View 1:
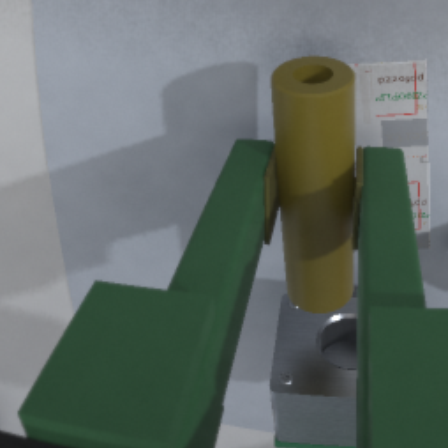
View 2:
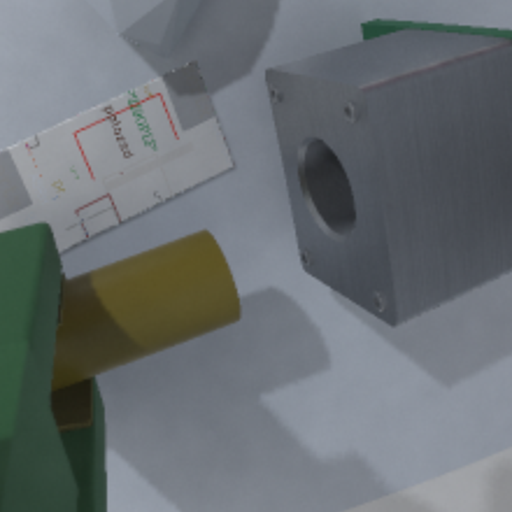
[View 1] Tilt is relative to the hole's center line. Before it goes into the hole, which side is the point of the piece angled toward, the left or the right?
It's angled toward the right.

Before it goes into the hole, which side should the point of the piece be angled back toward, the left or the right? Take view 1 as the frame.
It should be angled back toward the left.

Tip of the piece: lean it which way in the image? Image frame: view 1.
Left

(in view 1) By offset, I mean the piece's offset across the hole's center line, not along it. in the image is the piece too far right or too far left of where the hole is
too far left

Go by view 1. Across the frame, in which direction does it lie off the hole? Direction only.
left

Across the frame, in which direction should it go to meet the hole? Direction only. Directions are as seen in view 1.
right

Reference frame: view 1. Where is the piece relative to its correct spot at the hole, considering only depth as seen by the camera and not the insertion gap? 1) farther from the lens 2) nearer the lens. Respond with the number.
1

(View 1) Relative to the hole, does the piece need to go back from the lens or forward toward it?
Forward toward the lens, 1.3 mm.

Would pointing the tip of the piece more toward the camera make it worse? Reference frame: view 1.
Yes

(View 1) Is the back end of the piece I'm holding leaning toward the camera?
No.
